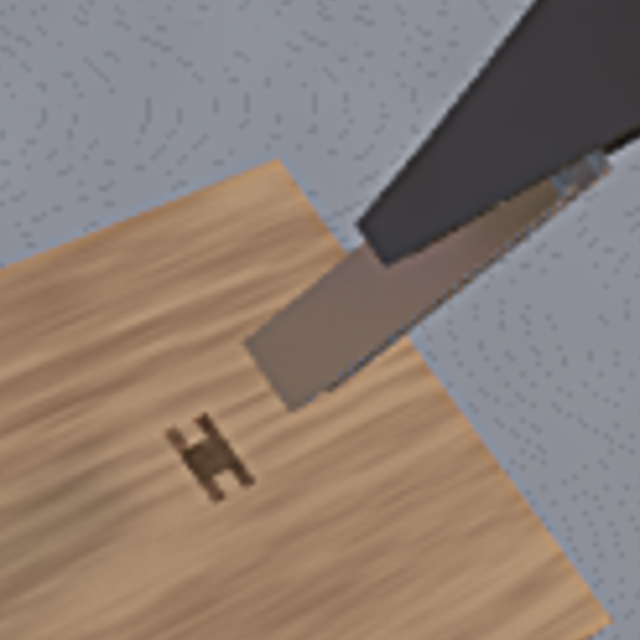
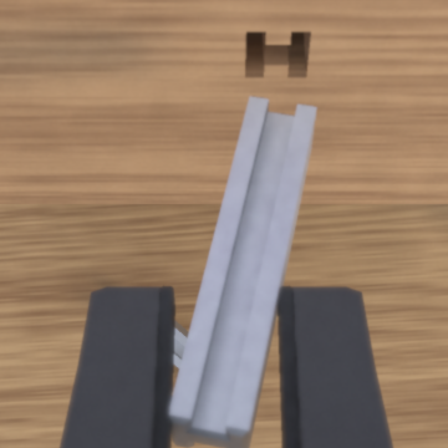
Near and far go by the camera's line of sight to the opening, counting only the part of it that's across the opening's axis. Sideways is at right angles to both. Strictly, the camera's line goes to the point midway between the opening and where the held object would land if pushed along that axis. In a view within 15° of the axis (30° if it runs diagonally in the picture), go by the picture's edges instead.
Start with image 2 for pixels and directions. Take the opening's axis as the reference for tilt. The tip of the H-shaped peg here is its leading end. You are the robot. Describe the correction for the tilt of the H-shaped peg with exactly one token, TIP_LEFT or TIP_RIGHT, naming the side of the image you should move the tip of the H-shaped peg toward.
TIP_LEFT
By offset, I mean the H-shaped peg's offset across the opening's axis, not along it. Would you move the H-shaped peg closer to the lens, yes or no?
No
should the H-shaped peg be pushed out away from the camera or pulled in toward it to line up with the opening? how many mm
pushed out away from the camera, 2 mm
